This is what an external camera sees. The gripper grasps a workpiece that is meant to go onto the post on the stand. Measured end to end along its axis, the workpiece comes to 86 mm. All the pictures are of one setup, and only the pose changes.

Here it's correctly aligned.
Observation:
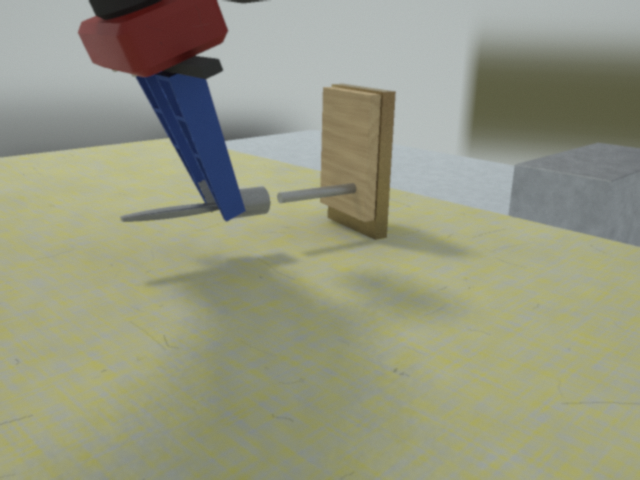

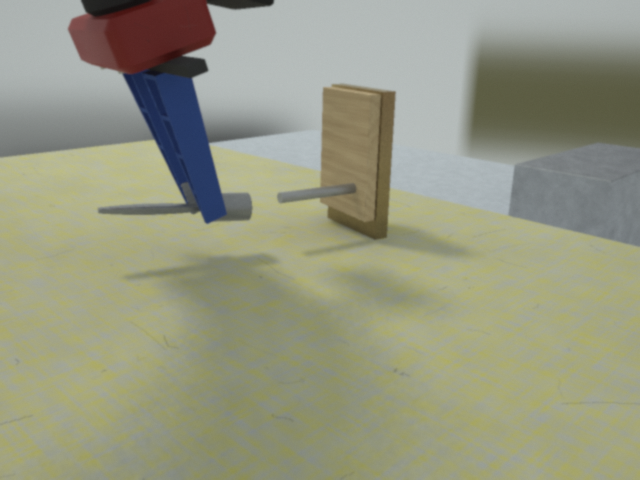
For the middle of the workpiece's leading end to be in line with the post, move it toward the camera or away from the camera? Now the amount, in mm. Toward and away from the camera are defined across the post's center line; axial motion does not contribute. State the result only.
4 mm toward
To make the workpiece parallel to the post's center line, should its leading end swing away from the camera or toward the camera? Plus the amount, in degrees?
7° away
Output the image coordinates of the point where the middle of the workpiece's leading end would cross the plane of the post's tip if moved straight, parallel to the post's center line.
[277, 202]

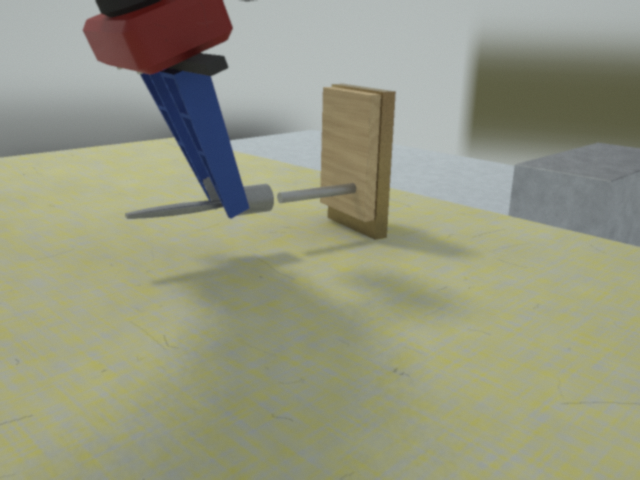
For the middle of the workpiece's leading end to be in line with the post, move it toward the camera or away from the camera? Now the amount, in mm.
0 mm
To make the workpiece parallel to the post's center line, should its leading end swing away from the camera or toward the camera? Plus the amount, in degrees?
0°
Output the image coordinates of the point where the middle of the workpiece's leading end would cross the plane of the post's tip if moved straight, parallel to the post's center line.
[279, 195]

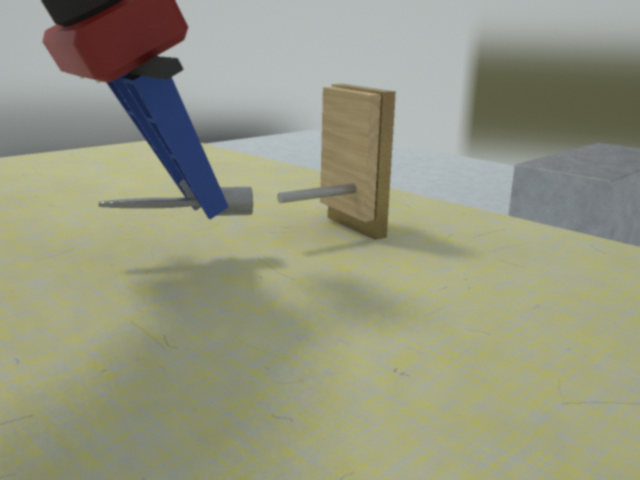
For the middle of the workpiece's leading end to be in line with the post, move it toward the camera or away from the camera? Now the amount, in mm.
4 mm away
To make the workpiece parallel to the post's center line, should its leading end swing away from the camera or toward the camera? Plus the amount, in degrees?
18° away
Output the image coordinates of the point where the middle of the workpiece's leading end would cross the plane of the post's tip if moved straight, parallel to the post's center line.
[282, 196]

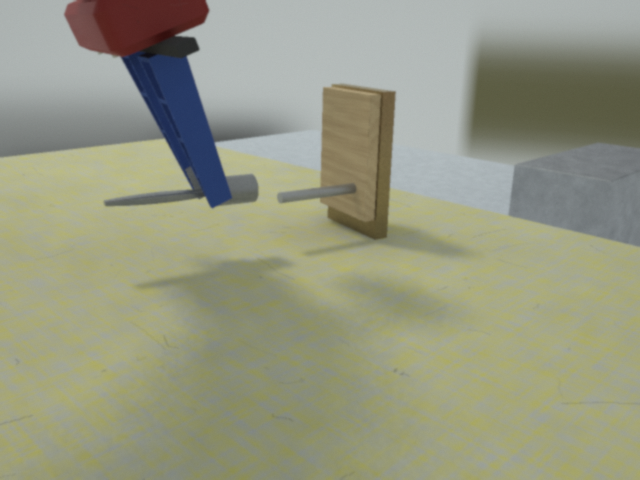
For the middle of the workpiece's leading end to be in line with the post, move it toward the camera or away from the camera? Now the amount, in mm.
2 mm away
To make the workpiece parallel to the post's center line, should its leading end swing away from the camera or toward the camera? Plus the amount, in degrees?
2° away
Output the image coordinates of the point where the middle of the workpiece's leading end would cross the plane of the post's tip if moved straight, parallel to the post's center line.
[279, 184]

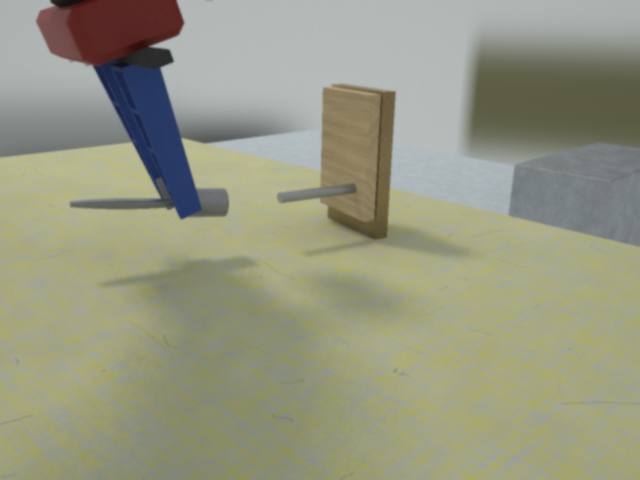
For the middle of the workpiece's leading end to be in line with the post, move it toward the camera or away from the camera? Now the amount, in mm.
6 mm toward
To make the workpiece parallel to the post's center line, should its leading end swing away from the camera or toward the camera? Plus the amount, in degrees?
4° away
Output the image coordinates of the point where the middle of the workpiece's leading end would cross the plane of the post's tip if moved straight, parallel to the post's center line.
[275, 195]

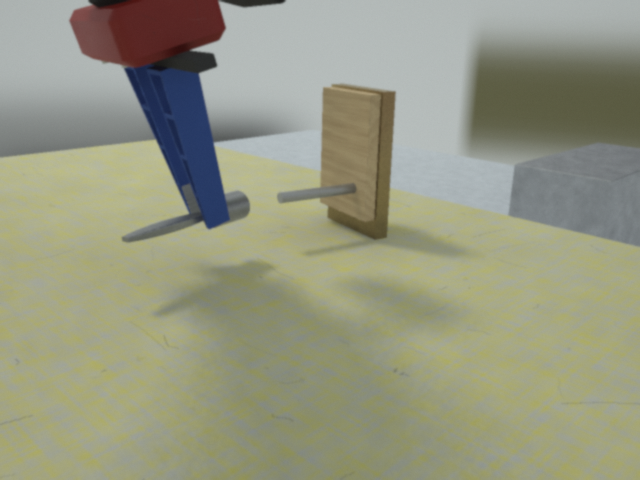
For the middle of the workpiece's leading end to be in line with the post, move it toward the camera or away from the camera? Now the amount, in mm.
2 mm away
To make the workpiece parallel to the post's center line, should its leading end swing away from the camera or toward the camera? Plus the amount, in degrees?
25° toward
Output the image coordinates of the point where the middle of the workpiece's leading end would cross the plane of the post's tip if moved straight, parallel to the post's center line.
[281, 198]

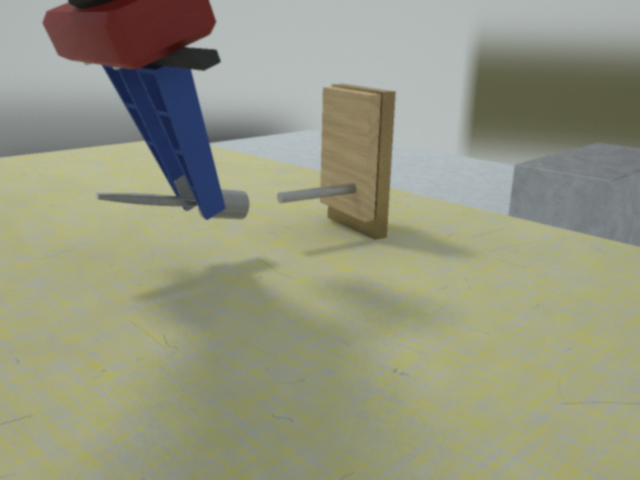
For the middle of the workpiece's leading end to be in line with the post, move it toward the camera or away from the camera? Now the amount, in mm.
1 mm away
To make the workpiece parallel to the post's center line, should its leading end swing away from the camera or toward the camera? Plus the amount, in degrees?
7° toward
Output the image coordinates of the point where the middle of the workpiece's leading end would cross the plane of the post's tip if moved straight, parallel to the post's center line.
[280, 199]
